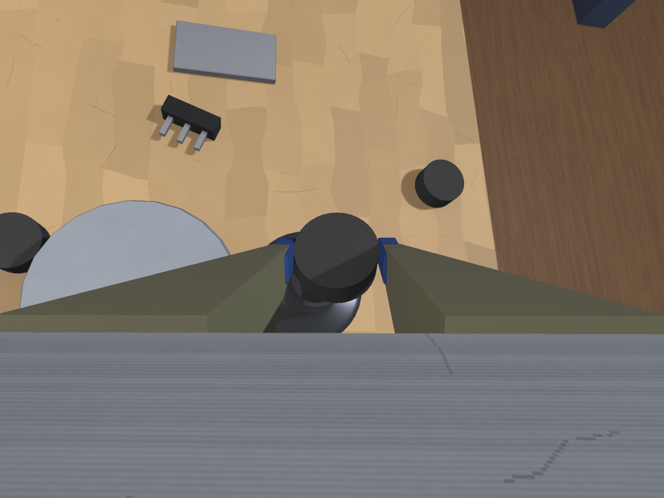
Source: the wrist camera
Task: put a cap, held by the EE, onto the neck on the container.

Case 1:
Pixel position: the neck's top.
(315, 278)
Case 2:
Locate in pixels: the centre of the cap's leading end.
(337, 266)
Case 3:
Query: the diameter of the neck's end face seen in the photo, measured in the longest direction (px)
57 px
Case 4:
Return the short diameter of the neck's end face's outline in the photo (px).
55 px
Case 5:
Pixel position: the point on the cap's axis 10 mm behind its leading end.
(336, 255)
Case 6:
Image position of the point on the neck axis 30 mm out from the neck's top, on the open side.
(330, 264)
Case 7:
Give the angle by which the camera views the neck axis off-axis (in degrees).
15.4°
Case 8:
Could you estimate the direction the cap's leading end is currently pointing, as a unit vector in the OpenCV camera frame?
[0.02, 0.46, 0.89]
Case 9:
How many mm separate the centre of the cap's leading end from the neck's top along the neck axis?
23.9 mm
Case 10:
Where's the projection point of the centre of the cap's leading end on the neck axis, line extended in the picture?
(327, 267)
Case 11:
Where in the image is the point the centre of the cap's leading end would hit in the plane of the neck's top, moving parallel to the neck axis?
(324, 276)
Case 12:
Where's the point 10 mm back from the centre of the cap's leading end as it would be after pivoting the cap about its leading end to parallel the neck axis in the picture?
(343, 261)
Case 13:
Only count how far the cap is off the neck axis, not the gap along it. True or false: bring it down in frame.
True
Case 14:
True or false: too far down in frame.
False
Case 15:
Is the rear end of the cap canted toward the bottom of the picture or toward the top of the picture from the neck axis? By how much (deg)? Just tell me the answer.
Up, 13.0°
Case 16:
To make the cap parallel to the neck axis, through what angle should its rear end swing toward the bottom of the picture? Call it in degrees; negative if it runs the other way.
13.0
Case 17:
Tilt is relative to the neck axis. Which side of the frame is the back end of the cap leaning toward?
Left
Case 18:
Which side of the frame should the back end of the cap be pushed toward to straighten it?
Right
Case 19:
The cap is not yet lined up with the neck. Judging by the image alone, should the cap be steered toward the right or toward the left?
Toward the left
